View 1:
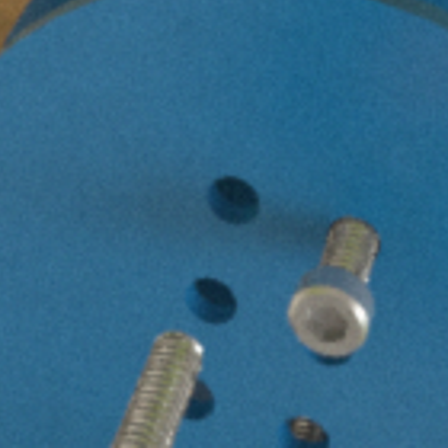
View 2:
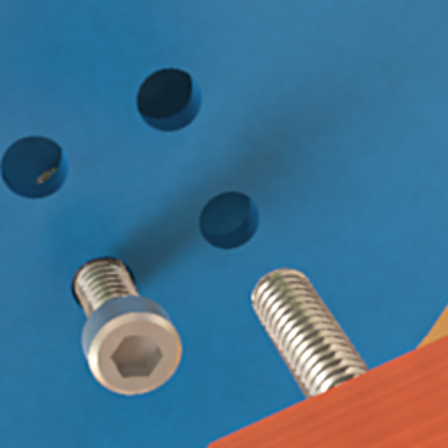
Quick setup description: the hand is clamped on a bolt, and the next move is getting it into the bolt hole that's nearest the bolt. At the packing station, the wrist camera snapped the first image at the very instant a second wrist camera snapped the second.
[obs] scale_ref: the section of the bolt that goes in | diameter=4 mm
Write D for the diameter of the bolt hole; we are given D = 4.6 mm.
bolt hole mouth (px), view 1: [233, 200]
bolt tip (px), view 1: [178, 351]
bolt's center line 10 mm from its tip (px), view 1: [145, 437]
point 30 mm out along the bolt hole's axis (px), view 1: [133, 433]
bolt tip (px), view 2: [280, 294]
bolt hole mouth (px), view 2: [229, 220]
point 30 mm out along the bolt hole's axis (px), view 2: [365, 417]
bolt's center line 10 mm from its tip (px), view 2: [328, 368]
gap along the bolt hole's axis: 17.2 mm
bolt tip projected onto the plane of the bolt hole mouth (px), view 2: [212, 195]
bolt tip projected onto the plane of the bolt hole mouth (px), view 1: [231, 226]

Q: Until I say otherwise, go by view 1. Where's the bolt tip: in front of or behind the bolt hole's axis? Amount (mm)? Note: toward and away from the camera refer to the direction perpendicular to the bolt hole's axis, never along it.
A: behind, 2.4 mm

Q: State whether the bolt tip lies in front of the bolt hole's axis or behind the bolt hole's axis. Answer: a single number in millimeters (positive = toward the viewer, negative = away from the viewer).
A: -2.4

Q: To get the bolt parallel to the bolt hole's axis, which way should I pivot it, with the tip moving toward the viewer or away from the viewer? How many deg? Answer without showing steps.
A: toward, 1 deg

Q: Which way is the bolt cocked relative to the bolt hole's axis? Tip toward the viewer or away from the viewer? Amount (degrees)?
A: away, 1 deg
